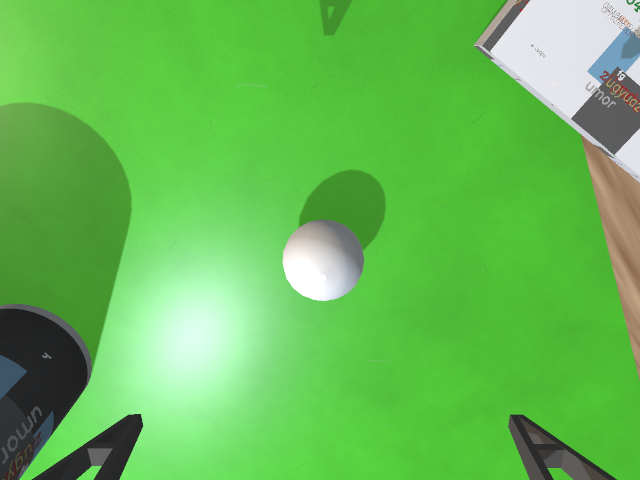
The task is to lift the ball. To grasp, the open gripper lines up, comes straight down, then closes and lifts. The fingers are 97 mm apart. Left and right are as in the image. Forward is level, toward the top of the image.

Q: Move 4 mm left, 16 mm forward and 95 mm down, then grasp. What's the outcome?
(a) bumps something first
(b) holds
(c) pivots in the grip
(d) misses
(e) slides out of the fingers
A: e

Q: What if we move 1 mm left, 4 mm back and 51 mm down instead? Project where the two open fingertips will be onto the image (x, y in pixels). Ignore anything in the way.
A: (191, 330) and (457, 328)

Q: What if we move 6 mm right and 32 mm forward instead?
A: (148, 317) and (552, 314)

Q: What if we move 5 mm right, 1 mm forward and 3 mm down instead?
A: (164, 408) and (525, 408)

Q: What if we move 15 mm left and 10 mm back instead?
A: (92, 447) and (446, 448)
